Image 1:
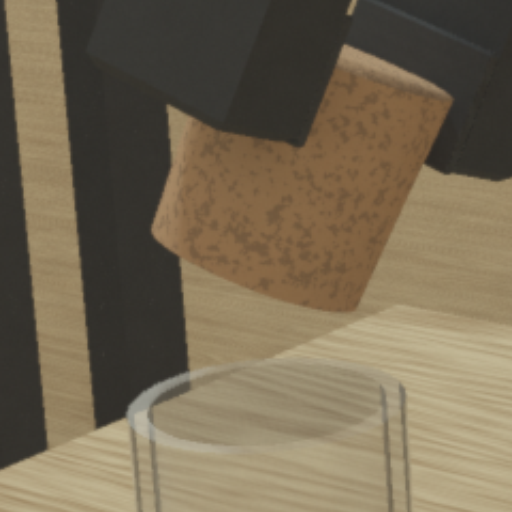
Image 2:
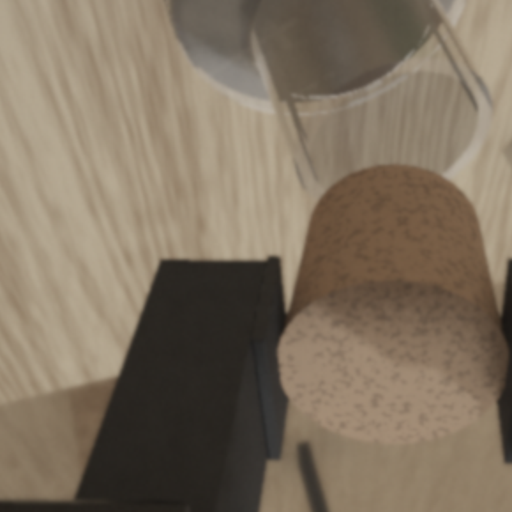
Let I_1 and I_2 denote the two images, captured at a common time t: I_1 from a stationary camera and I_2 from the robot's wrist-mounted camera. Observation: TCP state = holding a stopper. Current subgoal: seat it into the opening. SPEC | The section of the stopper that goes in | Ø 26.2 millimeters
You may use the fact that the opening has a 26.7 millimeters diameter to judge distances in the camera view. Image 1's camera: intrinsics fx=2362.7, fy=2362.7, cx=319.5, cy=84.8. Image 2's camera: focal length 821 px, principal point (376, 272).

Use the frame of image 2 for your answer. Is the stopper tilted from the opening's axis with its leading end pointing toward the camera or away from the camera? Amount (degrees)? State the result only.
22° away
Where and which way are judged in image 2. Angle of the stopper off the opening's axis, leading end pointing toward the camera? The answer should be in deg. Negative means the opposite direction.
-22
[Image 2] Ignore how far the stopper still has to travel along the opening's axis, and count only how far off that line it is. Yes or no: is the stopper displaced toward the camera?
No
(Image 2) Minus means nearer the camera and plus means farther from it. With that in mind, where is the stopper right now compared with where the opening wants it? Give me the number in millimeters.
+2.8 mm
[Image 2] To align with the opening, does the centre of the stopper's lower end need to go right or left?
right
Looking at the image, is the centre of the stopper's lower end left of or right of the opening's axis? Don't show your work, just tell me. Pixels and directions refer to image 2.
left
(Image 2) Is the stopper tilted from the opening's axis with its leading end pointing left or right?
right
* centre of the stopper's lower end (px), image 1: (254, 267)
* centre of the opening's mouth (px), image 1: (266, 402)
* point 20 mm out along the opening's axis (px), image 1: (253, 229)
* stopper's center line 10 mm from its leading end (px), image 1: (286, 185)
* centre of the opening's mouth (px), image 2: (395, 141)
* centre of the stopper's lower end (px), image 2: (394, 238)
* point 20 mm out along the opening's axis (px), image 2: (442, 245)
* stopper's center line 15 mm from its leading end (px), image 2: (393, 308)
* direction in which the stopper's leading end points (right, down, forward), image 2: [0.02, -0.63, 0.77]
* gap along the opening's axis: 13.9 mm
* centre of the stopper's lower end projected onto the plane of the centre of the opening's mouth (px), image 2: (364, 168)
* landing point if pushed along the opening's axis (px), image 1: (263, 384)
